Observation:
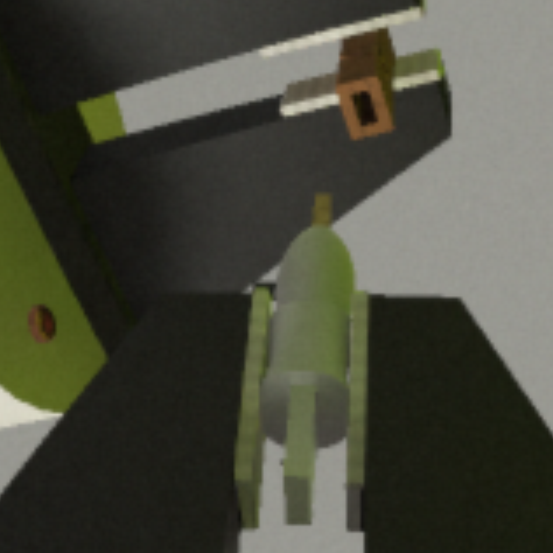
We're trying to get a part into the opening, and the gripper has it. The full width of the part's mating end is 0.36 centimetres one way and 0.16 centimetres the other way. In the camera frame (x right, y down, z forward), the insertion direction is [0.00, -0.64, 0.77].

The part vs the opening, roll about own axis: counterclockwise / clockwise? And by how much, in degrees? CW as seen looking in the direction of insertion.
Hard to tell from this view: somewhere between 32 degrees clockwise and 4 degrees clockwise. I'd look again from closer, or from another side.
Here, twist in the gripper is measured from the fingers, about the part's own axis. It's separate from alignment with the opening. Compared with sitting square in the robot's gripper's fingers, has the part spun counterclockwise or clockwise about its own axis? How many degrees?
Can't tell exactly from this view: somewhere between 15 degrees clockwise and 13 degrees counterclockwise. I'd look again from closer, or from another side.
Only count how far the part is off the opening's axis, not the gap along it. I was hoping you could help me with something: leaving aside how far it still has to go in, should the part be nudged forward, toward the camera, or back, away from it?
forward
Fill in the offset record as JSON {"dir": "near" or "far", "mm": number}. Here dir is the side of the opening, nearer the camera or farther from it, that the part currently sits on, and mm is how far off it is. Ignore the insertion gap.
{"dir": "far", "mm": 7.0}
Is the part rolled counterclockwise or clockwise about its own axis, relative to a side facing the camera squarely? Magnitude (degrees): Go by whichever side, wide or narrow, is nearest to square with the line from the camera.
Can't tell exactly from this view: probably between 13 degrees clockwise and 15 degrees counterclockwise. A closer look or another angle would help.
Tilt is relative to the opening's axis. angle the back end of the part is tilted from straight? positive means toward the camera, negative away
-2°
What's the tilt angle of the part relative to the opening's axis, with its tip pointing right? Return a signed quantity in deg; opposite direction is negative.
-1
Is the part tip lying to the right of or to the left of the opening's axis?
Left
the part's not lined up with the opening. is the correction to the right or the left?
to the right
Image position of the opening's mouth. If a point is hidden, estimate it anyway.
(364, 108)
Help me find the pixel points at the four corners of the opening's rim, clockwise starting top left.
(350, 94), (368, 89), (378, 122), (360, 126)
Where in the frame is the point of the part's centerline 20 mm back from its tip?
(312, 324)
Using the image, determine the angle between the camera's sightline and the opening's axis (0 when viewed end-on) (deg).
25
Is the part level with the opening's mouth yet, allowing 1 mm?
No
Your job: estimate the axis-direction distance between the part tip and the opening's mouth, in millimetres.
10.8
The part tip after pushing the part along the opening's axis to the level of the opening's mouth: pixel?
(329, 160)
